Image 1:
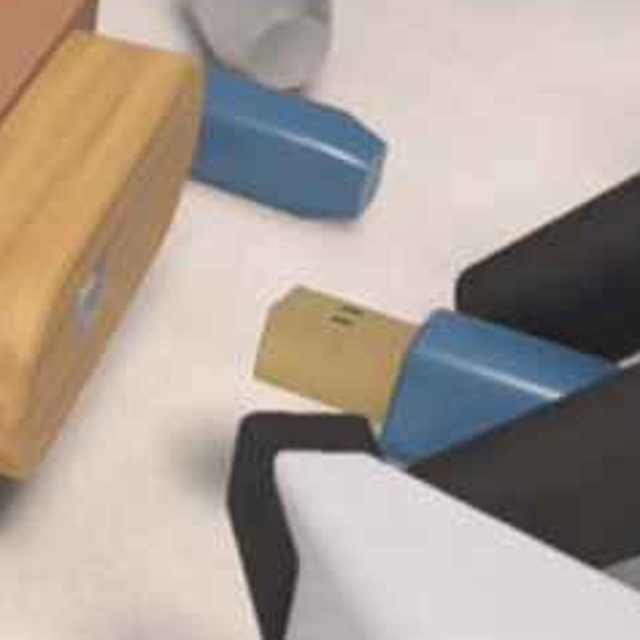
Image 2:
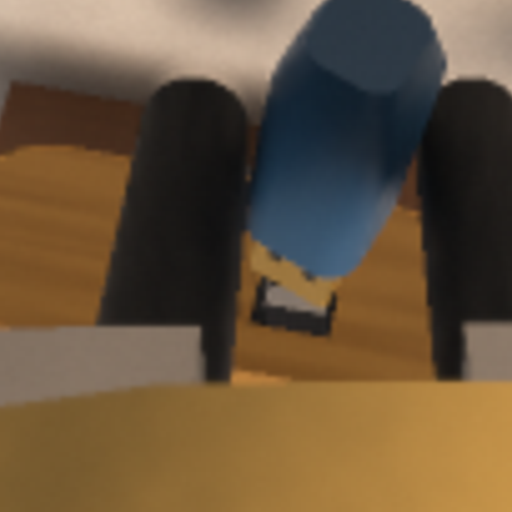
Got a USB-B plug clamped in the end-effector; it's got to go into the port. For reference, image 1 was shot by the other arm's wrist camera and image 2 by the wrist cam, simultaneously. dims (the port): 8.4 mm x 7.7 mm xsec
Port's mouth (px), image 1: (90, 298)
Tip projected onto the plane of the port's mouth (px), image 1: (88, 282)
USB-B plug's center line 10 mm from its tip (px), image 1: (383, 371)
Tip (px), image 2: (305, 258)
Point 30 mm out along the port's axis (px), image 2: (293, 164)
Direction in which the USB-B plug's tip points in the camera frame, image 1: [-0.85, -0.33, 0.40]

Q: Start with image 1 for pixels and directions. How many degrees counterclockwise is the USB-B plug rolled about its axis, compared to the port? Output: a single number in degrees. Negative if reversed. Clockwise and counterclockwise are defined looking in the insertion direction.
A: -18

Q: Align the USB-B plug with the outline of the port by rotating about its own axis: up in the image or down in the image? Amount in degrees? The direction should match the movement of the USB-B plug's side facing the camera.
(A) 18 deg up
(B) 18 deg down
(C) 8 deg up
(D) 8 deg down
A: B

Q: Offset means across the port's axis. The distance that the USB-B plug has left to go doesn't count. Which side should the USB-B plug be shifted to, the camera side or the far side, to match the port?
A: The far side, 3.2 mm.

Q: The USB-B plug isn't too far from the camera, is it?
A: No, it isn't.
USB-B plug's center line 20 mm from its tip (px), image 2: (331, 168)
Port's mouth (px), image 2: (296, 296)

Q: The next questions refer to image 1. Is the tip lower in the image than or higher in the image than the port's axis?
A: Higher

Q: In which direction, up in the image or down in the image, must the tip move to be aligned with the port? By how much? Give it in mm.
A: 1.4 mm down
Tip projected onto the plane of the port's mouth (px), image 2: (306, 326)
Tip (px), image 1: (272, 332)
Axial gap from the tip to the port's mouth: 16.9 mm
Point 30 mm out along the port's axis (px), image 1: (419, 389)

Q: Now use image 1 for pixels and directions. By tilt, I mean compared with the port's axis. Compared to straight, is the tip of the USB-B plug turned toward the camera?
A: No

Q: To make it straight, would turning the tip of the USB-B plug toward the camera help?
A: Yes

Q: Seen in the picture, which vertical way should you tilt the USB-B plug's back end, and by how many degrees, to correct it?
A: Up, 4°

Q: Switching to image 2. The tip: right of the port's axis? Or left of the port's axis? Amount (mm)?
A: 1.0 mm right
